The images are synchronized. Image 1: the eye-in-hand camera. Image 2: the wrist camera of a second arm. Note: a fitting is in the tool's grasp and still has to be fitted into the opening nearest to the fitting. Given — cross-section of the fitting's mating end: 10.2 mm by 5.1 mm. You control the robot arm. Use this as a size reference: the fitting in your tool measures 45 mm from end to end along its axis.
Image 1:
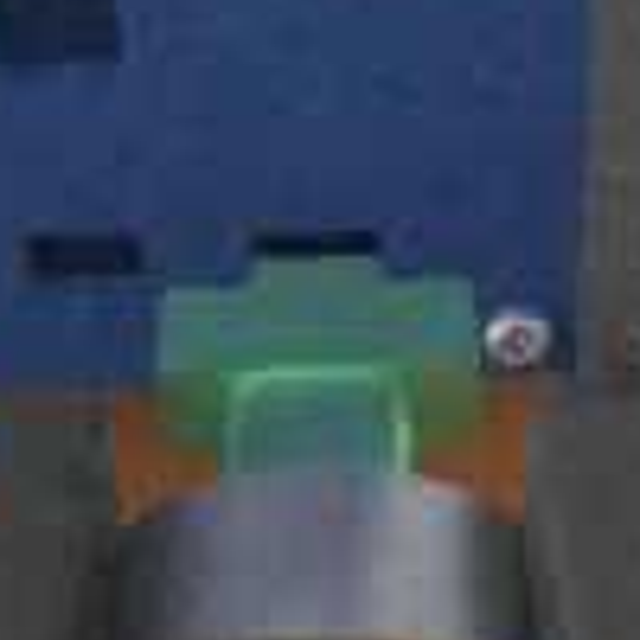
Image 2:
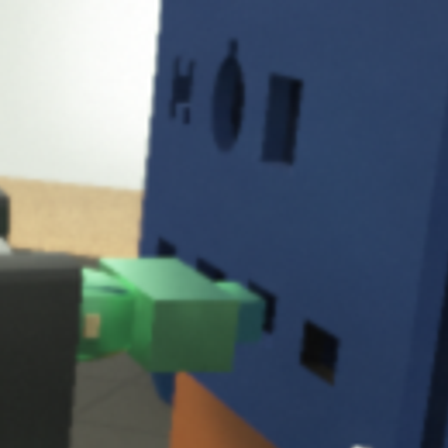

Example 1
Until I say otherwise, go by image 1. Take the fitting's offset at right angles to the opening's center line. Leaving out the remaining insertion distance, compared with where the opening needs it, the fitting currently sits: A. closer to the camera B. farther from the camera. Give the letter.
A
